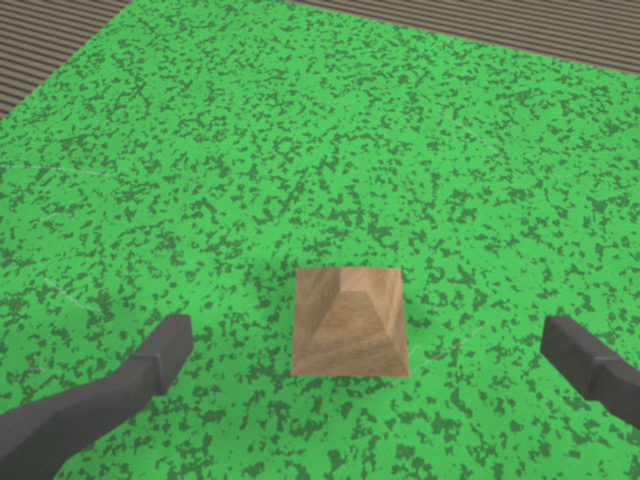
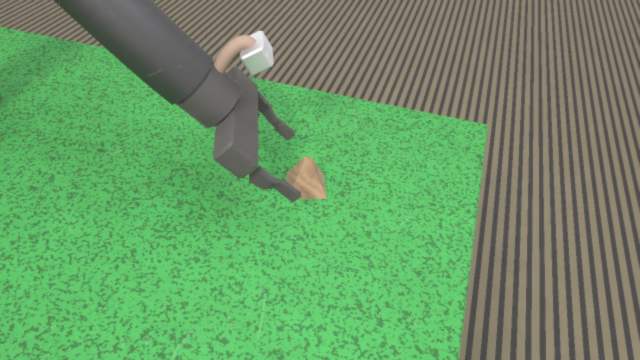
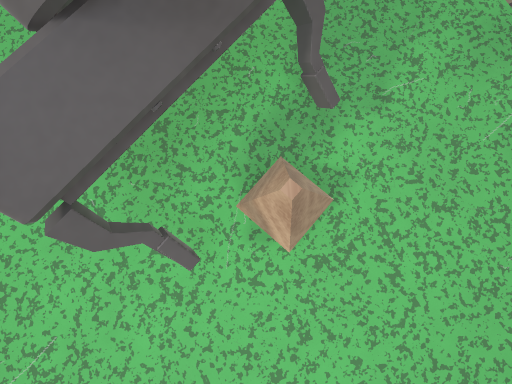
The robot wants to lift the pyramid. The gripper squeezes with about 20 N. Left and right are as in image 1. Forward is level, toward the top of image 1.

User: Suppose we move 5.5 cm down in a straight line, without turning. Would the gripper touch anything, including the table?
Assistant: Yes.
